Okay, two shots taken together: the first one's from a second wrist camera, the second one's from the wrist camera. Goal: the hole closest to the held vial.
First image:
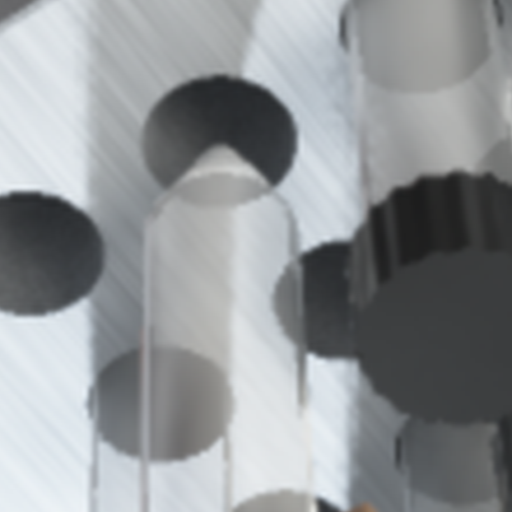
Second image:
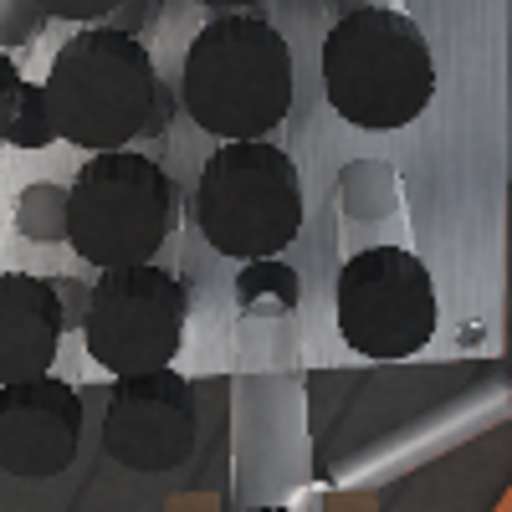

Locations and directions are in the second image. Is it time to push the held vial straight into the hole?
Yes. It's lined up and straight, so guide it straight in.
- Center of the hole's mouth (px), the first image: (219, 142)
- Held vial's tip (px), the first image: (220, 162)
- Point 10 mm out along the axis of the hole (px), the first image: (222, 228)
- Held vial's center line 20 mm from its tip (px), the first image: (224, 345)
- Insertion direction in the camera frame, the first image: [-0.01, -0.57, 0.82]
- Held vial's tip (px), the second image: (267, 297)
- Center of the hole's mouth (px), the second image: (267, 289)
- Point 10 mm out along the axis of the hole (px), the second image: (268, 326)
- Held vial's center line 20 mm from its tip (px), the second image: (269, 377)
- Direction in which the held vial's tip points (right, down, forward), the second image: [0.00, -0.57, 0.82]
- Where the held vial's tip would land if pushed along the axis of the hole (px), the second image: (267, 289)
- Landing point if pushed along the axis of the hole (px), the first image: (219, 143)
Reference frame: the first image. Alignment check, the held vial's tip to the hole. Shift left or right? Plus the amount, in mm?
0.0 mm
